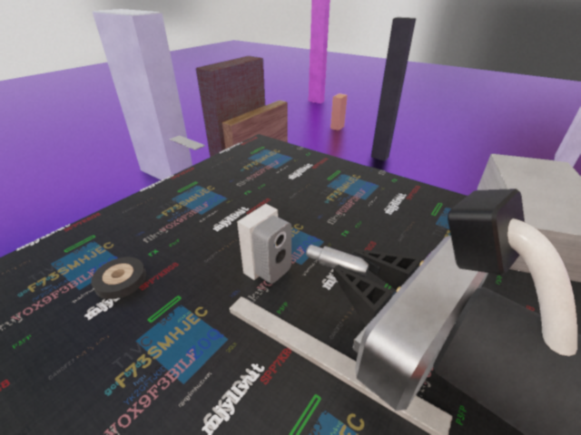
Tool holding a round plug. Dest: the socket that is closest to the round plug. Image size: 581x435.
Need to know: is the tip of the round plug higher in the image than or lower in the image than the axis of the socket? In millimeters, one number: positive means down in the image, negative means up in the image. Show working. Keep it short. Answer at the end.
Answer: Tip at (308, 250), socket at (280, 239)
Gap along the axis ≈ 27.9 mm
Pushed straight in, it lands at (283, 237)
Its miss has a component of 4.0 px up in the image
Scale that way ≈ 1.11 px/mm
Offset = 4.0 / 1.11 = 3.6 mm
=> -3.6
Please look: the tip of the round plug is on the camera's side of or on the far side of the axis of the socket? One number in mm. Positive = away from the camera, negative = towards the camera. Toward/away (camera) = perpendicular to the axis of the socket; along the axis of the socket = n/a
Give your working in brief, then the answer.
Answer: Tip at (308, 250), socket at (280, 239)
Gap along the axis ≈ 27.9 mm
Pushed straight in, it lands at (283, 237)
Its miss has a component of 1.6 px away from the camera
Scale that way ≈ 0.56 px/mm
Offset = 1.6 / 0.56 = 2.9 mm
=> +2.9
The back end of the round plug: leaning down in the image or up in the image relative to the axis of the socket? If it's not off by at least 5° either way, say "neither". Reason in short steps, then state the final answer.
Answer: Tip at (308, 250)
50 mm back along its center line: (364, 269)
If it were straight, that would be at (358, 277)
The difference has a component of 9.6 px up in the image
At about 1.26 px/mm, that's 9.6 / 1.26 = 7.6 mm
Its back end leans asin(7.6 / 50) = 9° that way, so its tip points down in the image
=> up
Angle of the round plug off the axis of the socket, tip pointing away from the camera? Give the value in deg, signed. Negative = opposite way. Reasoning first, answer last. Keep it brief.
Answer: If it were straight, the round plug would be seen about 64° from end-on
It's seen about 71° from end-on
Its back end leans 71 - 64 = 7° away from the camera, so its tip points towards the camera
=> -7
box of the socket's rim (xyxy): [276, 234, 284, 245]
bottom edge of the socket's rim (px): (277, 245)
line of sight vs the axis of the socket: 59°
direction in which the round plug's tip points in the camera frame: [-0.88, -0.27, 0.40]
